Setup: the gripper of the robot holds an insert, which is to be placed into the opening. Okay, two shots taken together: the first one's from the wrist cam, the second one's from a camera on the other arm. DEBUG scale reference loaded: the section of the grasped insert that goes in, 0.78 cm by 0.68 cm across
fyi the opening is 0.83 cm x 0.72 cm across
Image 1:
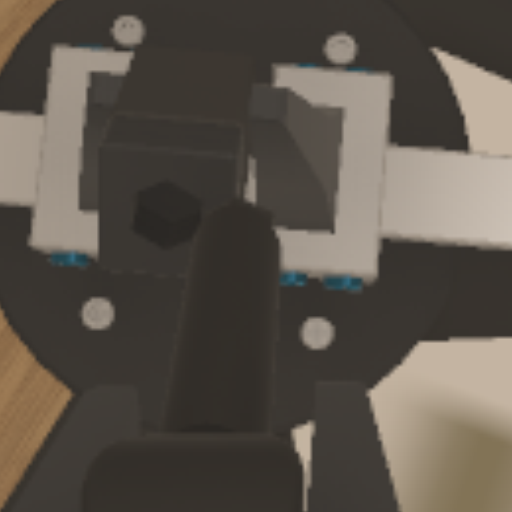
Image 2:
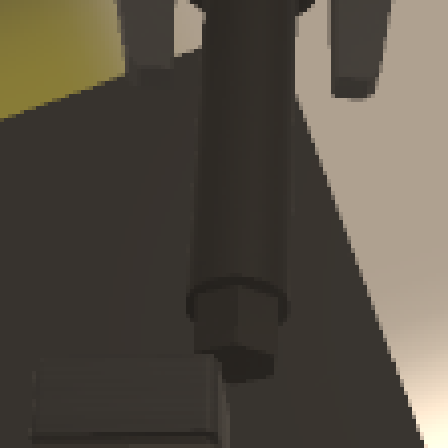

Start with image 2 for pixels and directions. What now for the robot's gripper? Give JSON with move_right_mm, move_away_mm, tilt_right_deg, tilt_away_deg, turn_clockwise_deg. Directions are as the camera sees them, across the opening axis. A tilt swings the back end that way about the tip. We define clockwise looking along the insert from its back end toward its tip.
{"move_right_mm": -7.7, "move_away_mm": 0.1, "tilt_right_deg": -2, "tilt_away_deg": -3, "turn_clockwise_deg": 6}
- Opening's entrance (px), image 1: (166, 215)
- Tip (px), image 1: (239, 228)
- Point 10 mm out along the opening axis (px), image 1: (151, 270)
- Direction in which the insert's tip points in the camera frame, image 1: [0.02, -0.42, 0.91]
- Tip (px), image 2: (234, 364)
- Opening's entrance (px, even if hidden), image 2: (138, 391)
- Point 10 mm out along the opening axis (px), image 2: (142, 278)
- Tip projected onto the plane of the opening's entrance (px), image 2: (234, 392)
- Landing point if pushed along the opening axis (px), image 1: (242, 216)
